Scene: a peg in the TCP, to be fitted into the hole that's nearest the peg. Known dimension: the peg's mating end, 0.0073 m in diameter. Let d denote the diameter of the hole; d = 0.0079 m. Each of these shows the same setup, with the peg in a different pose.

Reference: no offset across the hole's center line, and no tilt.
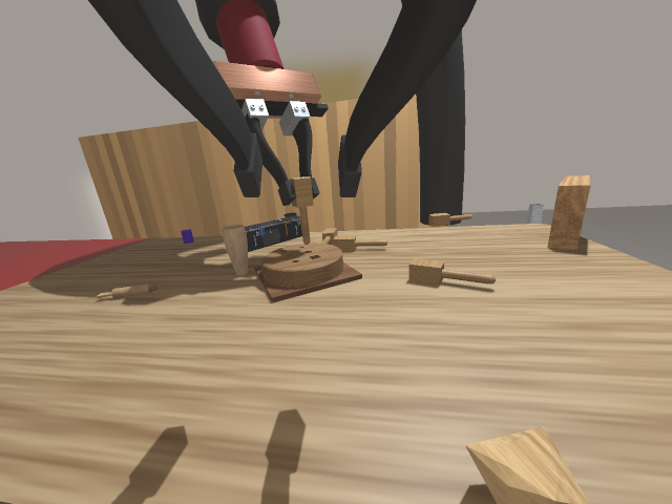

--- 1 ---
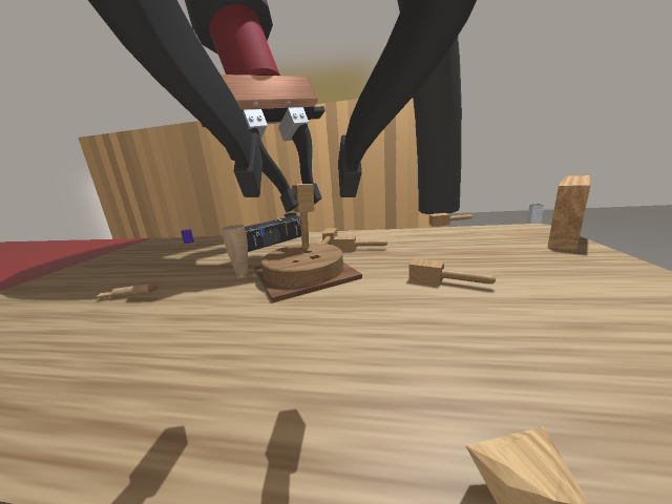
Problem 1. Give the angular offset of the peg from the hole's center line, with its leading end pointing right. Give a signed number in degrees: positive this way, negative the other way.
-4
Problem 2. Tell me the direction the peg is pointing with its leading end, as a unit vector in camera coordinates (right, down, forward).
[0.03, 0.97, 0.23]
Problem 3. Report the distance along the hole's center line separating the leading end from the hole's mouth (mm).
1 mm

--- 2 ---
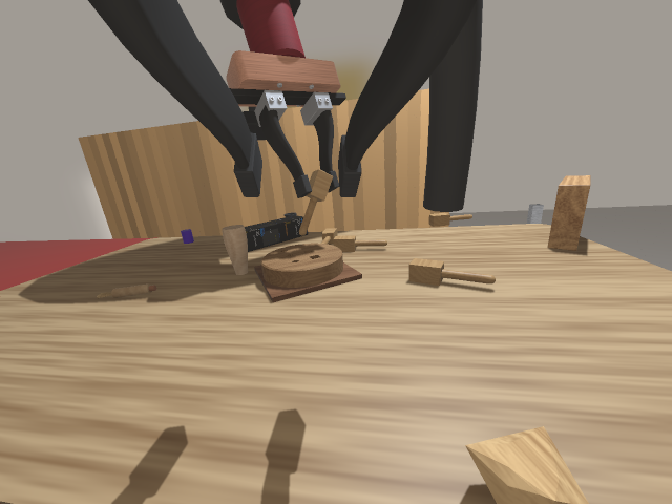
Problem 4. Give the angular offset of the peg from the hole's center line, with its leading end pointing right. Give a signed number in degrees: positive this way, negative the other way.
-26
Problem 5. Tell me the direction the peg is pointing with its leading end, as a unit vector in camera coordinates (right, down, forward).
[-0.32, 0.95, -0.04]
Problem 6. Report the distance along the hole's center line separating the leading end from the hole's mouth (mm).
19 mm

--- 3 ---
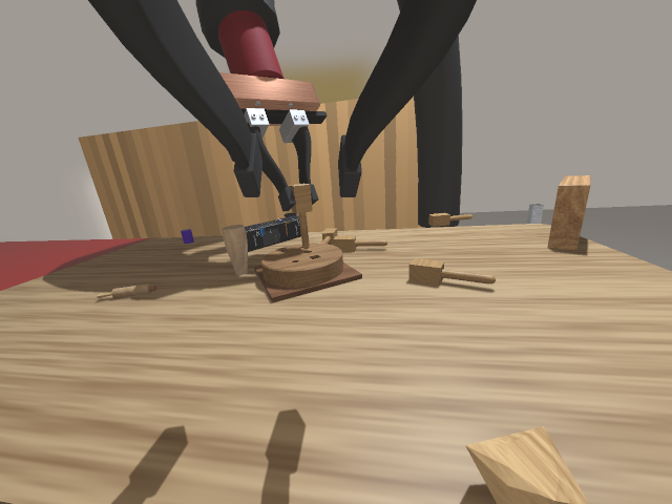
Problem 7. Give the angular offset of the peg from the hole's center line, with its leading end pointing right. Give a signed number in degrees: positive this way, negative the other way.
0
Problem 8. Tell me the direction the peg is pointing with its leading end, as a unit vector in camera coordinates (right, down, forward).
[0.08, 0.95, 0.31]
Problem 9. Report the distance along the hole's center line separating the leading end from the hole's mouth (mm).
2 mm
